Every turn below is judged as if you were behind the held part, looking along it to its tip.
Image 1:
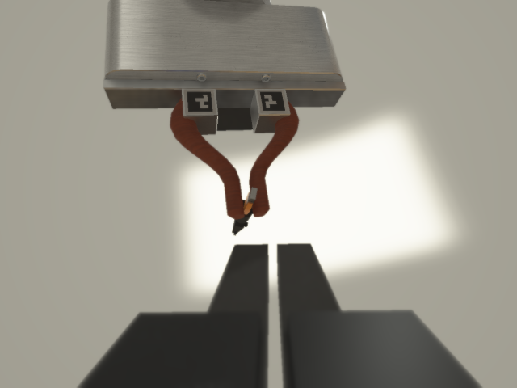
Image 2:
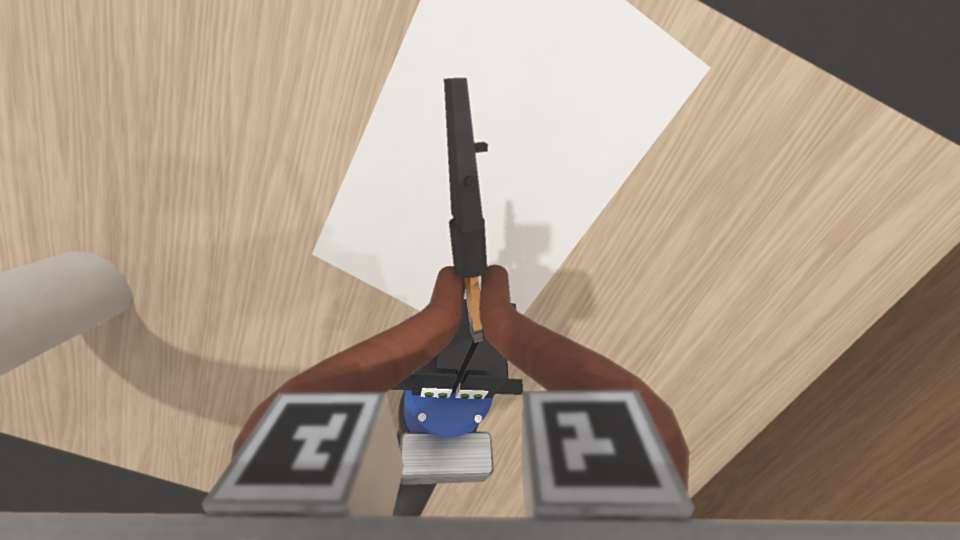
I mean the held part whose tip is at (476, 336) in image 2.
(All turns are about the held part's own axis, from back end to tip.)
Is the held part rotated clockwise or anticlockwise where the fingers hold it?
anticlockwise
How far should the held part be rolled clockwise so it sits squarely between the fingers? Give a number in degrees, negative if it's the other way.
18
